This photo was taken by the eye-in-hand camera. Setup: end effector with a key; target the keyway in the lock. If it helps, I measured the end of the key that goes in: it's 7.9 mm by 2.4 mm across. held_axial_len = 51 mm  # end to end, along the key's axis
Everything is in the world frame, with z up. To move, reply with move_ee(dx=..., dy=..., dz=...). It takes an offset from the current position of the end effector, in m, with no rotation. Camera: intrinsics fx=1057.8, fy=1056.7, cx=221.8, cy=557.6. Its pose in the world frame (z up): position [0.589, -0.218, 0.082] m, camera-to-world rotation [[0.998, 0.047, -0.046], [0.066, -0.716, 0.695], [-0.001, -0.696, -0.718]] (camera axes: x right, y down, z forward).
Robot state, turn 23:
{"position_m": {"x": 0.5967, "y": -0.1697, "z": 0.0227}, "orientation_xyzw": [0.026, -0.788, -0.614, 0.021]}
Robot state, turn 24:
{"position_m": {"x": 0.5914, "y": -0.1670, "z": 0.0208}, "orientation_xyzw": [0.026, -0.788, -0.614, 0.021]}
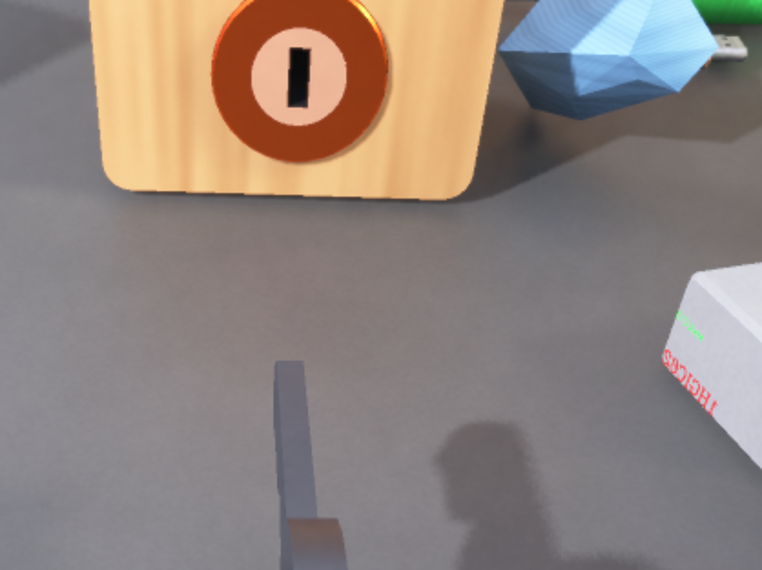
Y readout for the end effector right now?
-0.1670 m
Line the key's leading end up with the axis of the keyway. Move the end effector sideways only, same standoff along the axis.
move_ee(dx=0.0000, dy=0.0000, dz=-0.0011)
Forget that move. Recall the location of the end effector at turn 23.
{"x": 0.5967, "y": -0.1697, "z": 0.0227}
